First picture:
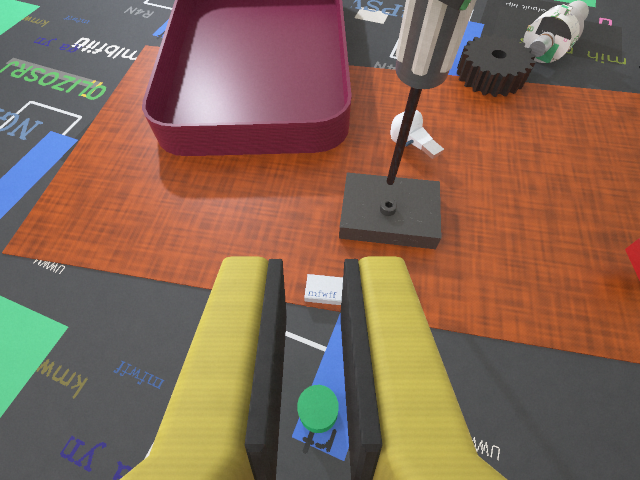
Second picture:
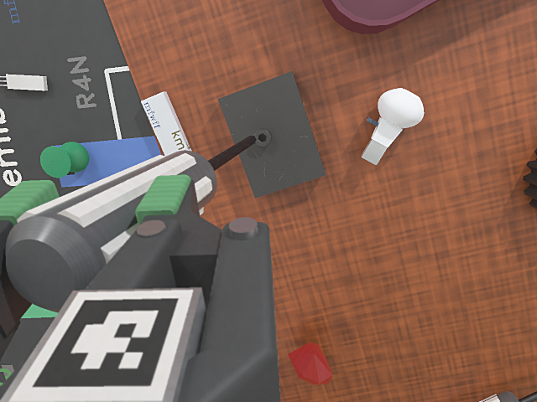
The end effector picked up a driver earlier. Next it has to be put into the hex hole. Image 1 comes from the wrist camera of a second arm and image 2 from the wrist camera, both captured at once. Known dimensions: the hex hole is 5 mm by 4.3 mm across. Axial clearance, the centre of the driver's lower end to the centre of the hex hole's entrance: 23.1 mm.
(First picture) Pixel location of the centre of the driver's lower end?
(390, 182)

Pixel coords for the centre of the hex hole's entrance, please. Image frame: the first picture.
(389, 204)

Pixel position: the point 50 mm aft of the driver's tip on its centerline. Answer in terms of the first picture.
(406, 122)

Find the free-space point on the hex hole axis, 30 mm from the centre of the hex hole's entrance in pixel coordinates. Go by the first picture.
(397, 172)

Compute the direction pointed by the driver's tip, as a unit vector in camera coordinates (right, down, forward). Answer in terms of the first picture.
[0.04, 0.38, 0.92]

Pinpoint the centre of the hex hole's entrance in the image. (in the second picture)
(262, 138)

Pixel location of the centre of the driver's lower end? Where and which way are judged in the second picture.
(252, 139)

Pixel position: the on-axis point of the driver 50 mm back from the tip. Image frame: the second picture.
(219, 160)

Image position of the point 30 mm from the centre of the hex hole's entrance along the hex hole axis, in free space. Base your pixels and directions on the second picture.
(255, 145)

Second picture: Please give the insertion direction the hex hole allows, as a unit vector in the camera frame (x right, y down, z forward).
[0.09, -0.27, 0.96]

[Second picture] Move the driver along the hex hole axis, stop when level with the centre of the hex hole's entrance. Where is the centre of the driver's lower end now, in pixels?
(257, 134)

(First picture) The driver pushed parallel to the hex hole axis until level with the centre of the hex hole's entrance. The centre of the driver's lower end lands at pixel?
(384, 206)

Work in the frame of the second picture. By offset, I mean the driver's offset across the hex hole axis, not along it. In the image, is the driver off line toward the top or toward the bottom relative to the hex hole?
Toward the top

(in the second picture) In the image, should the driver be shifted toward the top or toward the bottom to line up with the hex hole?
Toward the bottom

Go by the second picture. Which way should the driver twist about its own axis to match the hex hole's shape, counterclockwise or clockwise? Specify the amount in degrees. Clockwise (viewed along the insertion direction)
Hard to tell from this view: probably between 0° and 29° counterclockwise. I'd look again from closer, or from another side.

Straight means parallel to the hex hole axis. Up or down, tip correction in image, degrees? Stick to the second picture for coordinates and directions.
Down 3°

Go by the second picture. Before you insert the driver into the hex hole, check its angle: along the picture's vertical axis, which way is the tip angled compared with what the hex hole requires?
Up

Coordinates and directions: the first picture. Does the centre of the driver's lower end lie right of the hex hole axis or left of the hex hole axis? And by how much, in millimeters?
left, 2.5 mm

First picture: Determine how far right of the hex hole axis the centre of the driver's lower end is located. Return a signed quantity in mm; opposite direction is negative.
-2.5
